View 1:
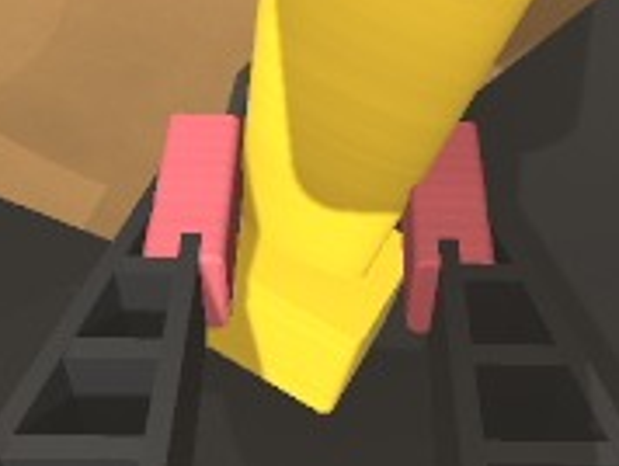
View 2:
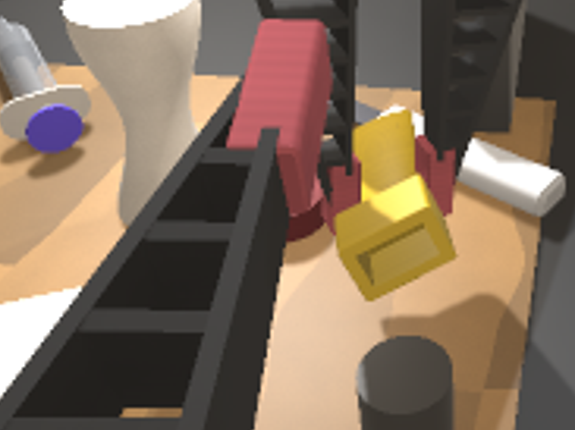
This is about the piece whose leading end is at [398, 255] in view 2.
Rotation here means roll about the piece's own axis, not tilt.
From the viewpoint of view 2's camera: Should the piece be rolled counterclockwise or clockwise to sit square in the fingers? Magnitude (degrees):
27° clockwise
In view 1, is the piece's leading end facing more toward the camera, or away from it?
Away
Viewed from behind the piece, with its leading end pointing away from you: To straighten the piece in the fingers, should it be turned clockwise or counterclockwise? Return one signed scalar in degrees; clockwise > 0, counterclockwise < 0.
-27
